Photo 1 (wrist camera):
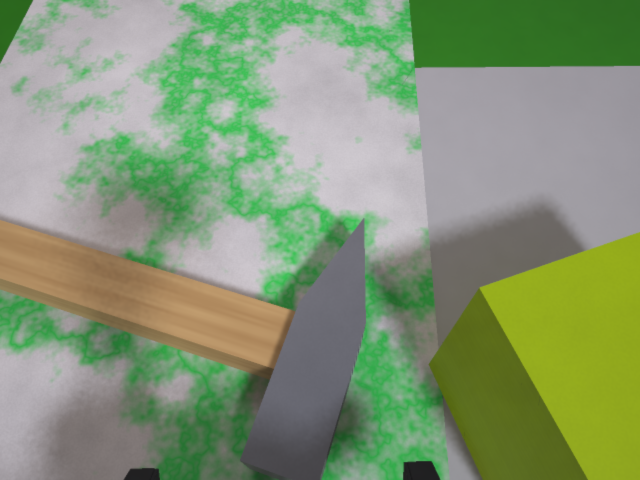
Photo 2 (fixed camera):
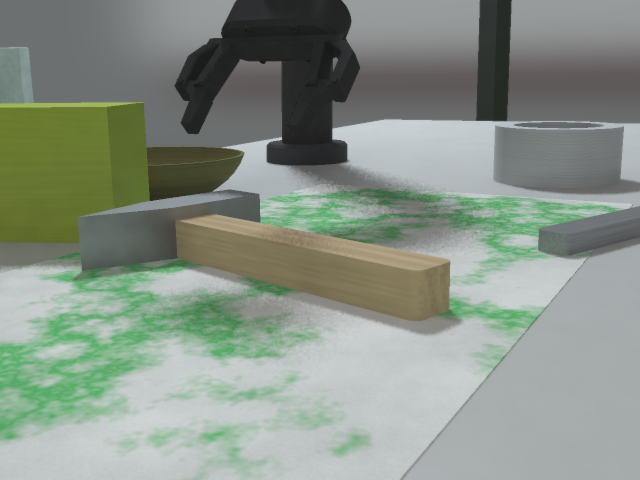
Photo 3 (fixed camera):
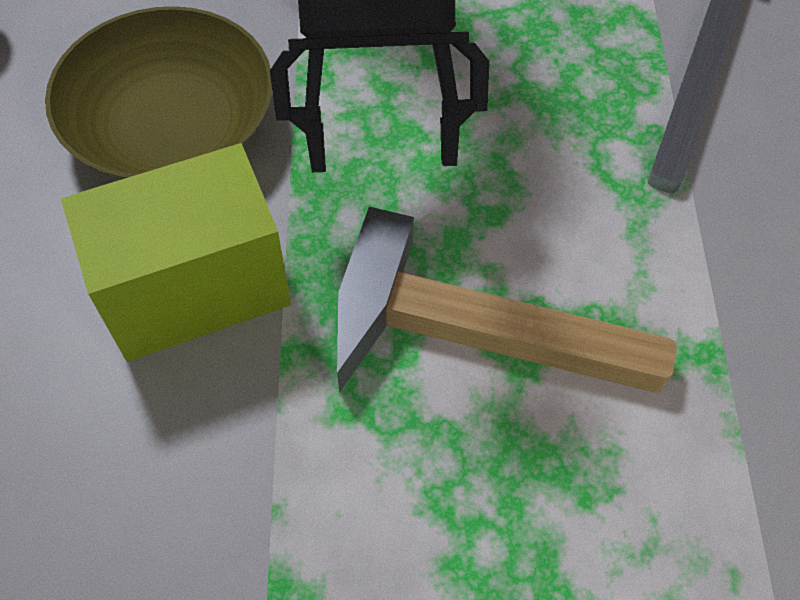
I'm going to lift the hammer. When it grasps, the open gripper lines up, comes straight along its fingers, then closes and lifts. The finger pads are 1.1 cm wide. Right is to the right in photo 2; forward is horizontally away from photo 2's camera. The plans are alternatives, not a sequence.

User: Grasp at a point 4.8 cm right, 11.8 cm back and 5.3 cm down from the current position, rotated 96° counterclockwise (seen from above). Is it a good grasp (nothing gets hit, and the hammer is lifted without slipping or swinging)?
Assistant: No.

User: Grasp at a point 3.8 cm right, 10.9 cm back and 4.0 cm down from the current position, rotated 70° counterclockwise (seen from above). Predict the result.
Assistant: It slips out as the fingers close.

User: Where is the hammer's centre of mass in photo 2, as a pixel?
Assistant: (194, 227)
